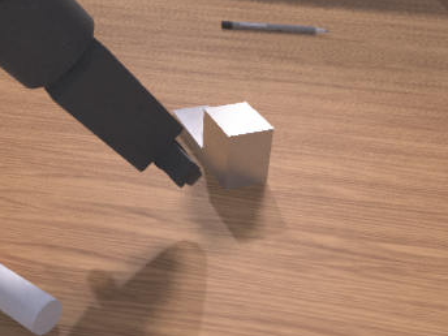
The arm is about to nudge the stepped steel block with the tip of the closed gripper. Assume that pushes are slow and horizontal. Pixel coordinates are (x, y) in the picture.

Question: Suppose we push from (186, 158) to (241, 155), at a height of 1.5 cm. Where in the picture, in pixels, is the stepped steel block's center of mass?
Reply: (226, 140)

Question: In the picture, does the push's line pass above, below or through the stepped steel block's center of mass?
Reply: Below it

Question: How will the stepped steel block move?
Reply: It slides, and turns counterclockwise by about 20° (seen from above).
